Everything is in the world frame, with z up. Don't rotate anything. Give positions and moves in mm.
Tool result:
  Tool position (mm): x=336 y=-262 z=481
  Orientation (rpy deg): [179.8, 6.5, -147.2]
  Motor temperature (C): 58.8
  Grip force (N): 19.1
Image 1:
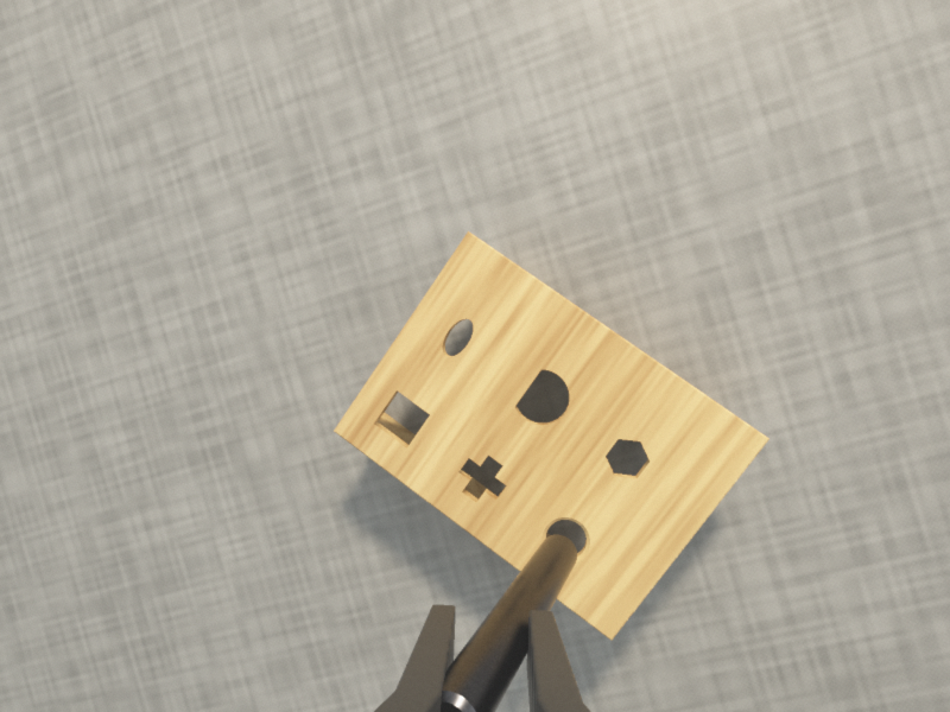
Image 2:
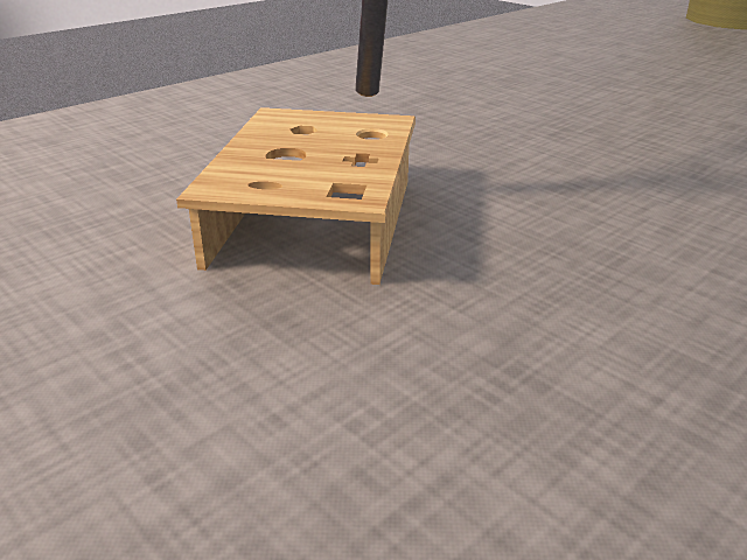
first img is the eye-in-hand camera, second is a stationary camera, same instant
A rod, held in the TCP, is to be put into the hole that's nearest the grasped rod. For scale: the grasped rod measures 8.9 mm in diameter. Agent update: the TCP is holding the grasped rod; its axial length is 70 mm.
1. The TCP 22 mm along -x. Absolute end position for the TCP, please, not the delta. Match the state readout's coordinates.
x=314 y=-262 z=481
